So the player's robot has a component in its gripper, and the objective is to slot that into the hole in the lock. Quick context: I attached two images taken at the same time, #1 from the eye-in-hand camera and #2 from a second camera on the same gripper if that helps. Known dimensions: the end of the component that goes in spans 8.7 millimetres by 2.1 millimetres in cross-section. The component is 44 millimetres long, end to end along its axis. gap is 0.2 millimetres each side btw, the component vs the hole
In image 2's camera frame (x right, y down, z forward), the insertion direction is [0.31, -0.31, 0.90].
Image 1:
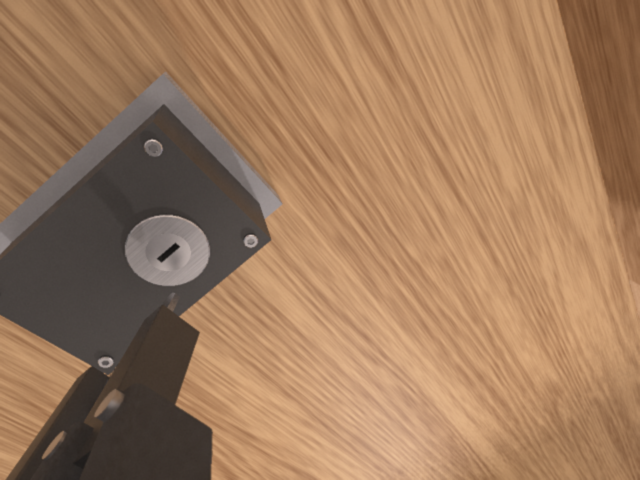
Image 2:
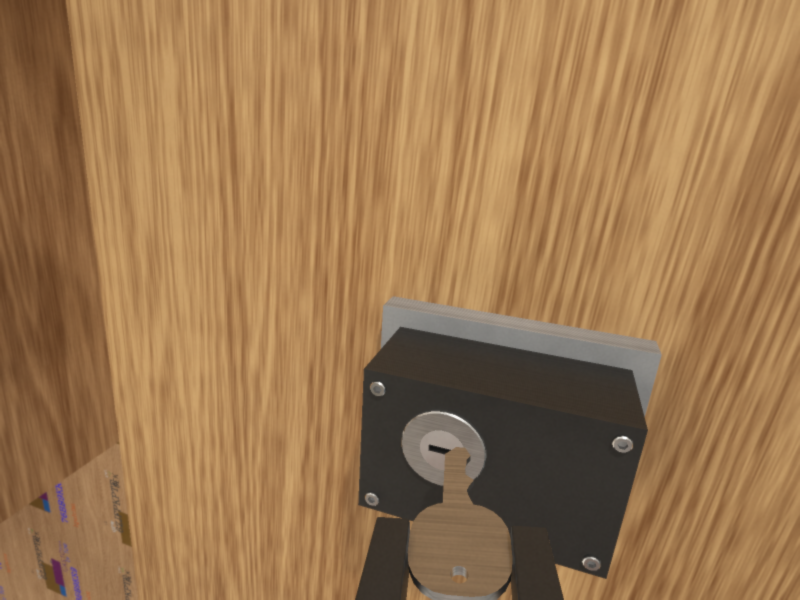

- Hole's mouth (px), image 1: [168, 252]
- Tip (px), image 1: [172, 296]
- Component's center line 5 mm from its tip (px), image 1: [167, 305]
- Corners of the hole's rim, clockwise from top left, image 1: [156, 258], [175, 242], [180, 246], [161, 262]
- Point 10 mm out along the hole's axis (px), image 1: [166, 267]
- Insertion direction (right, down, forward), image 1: [-0.24, -0.44, 0.86]
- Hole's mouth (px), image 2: [442, 450]
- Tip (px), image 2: [460, 449]
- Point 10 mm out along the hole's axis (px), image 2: [434, 470]
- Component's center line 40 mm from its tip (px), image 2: [459, 583]
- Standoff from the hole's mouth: 10.0 mm
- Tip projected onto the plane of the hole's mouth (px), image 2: [466, 431]
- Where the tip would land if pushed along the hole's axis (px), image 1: [174, 281]
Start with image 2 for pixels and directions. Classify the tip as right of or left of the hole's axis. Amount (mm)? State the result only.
Right, 5.0 mm
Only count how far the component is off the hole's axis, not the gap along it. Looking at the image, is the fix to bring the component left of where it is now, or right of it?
The fix is to bring it left.
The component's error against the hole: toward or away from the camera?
Toward
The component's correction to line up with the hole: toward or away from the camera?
Away
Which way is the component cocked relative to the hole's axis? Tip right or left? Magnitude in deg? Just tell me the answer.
Left, 13 deg
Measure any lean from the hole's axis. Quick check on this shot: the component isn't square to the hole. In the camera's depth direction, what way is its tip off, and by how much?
Toward the camera, 5°
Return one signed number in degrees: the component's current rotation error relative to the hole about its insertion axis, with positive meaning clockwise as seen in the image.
-5
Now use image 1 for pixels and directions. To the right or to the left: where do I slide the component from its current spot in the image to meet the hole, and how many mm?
To the left, 3.3 mm
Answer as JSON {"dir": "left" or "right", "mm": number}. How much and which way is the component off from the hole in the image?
{"dir": "right", "mm": 3.3}
